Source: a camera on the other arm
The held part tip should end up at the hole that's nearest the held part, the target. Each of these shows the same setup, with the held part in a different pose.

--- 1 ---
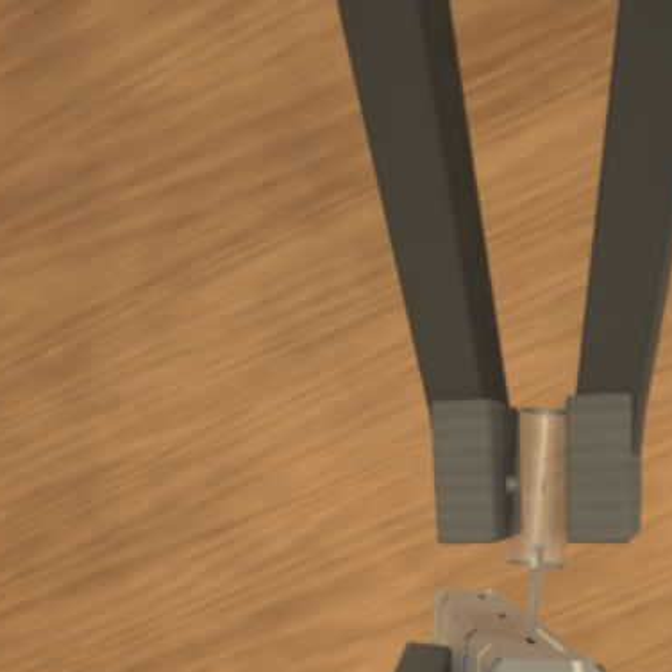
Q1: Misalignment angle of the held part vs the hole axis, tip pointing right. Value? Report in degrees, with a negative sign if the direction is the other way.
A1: 0
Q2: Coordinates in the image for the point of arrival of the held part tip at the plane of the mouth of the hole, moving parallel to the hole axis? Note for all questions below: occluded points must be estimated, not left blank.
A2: [530, 641]

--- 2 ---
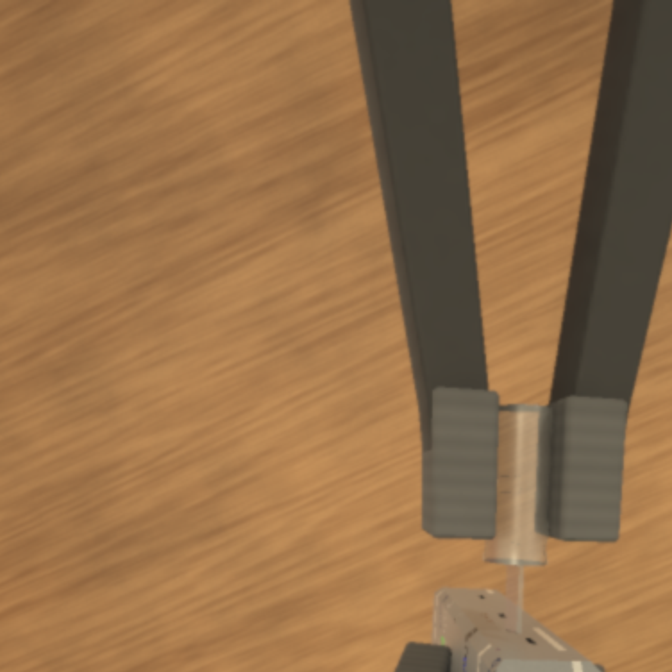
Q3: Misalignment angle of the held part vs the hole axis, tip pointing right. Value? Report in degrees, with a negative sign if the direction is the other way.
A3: 2
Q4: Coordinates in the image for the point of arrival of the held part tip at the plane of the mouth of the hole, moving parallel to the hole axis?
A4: [511, 640]

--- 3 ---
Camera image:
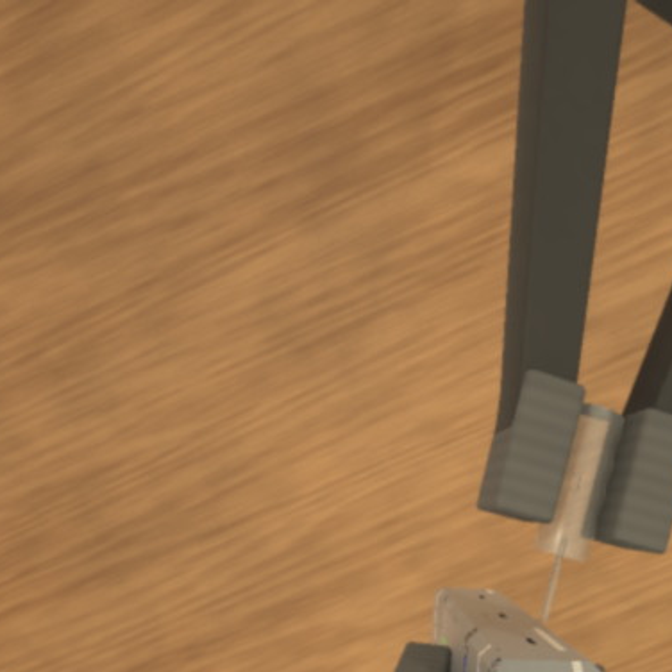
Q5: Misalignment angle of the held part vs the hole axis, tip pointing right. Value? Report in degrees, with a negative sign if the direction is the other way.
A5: -10
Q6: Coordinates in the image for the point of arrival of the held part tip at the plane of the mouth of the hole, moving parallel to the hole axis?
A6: [541, 639]

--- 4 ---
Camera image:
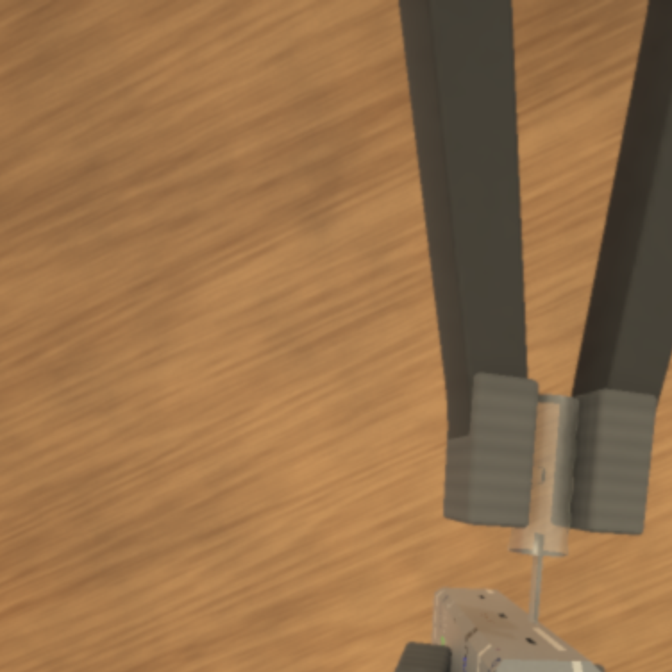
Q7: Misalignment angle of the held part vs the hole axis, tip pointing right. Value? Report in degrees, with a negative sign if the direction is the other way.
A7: 0
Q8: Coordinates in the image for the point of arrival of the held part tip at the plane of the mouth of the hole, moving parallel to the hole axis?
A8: [531, 641]

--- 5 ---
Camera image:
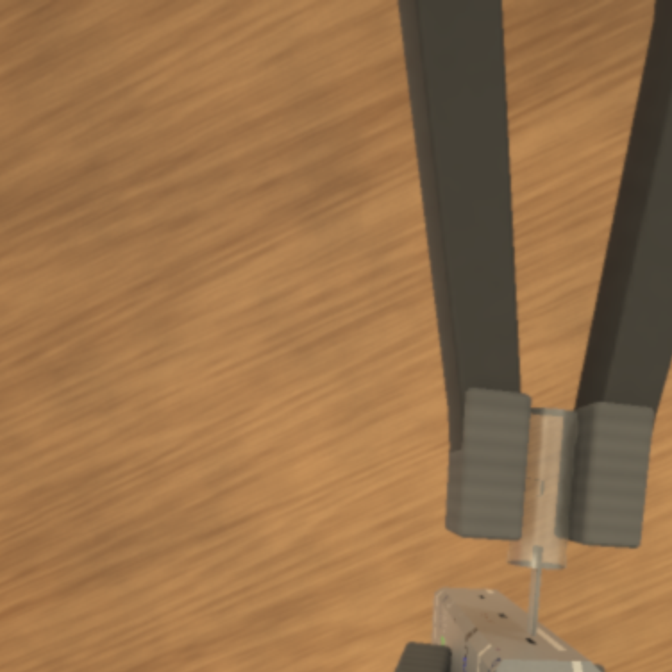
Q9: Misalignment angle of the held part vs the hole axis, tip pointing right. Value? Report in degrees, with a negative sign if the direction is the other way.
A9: 0
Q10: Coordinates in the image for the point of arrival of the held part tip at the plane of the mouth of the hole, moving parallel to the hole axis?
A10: [530, 641]

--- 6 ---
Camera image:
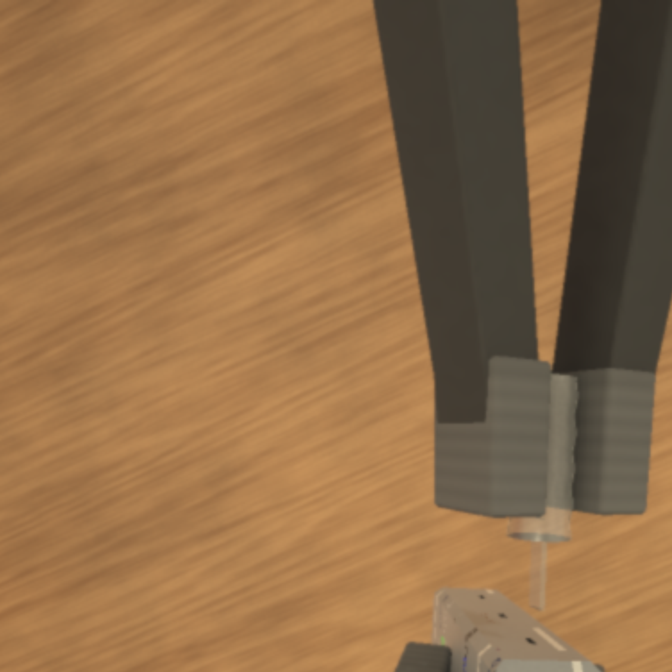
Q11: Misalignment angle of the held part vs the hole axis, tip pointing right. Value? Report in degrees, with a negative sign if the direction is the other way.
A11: 2
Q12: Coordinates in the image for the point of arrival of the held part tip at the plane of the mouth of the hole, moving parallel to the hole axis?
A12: [533, 643]
